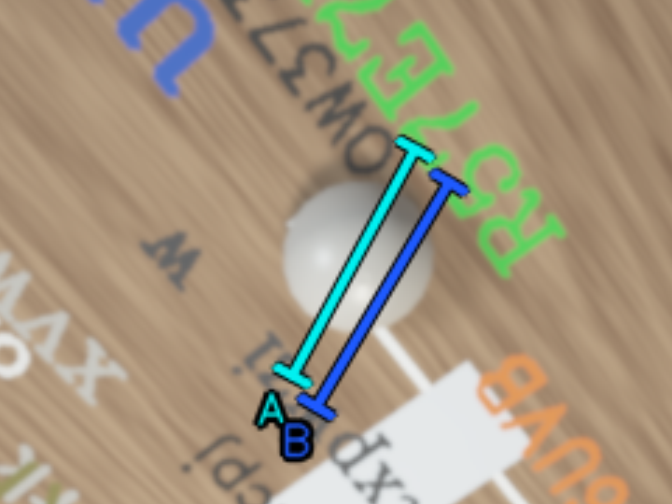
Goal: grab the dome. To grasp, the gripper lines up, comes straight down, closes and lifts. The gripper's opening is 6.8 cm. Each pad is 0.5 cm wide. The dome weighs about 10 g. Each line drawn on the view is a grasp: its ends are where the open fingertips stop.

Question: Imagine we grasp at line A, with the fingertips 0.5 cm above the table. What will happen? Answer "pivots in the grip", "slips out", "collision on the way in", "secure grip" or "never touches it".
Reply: secure grip
